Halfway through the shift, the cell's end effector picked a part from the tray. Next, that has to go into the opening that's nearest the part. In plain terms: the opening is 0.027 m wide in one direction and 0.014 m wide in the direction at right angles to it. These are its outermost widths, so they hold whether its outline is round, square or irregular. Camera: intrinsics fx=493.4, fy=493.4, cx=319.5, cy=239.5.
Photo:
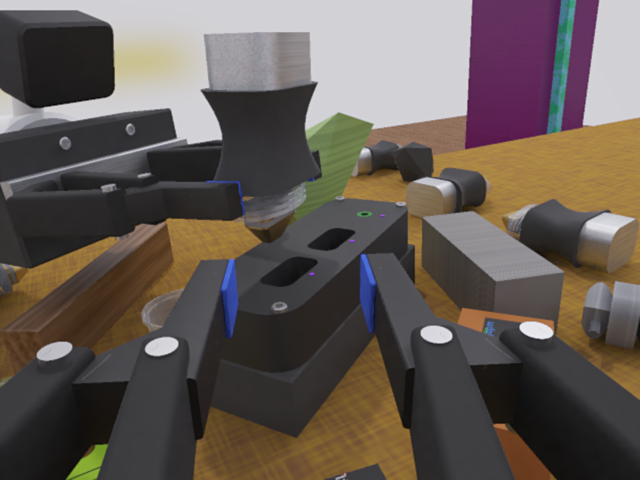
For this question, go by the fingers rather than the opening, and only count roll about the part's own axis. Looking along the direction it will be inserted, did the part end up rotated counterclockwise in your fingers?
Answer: Yes
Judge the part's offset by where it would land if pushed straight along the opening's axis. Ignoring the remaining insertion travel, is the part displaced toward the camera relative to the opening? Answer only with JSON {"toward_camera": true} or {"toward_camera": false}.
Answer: {"toward_camera": false}
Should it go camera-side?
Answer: Yes.
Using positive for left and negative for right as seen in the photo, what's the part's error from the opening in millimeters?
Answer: +6 mm
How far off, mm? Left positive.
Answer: 6 mm
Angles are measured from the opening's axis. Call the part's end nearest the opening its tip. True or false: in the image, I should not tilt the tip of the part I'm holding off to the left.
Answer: True
